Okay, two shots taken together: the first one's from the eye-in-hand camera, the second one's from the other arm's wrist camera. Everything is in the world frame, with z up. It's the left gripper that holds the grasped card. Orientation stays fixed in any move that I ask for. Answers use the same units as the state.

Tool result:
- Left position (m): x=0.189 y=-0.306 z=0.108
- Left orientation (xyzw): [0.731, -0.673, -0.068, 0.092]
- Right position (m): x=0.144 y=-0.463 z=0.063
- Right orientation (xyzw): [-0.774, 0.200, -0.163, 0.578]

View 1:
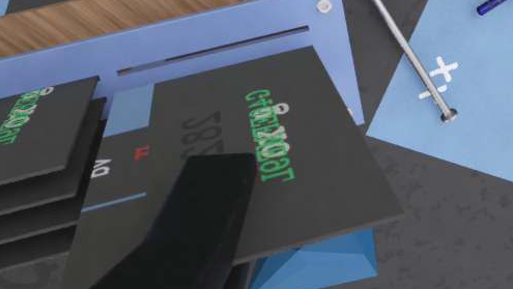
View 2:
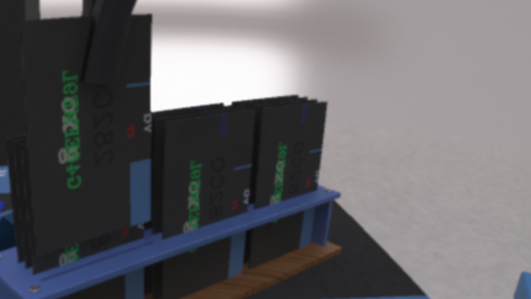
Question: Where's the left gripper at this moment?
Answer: x=0.189 y=-0.306 z=0.108

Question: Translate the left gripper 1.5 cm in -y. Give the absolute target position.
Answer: x=0.189 y=-0.321 z=0.108
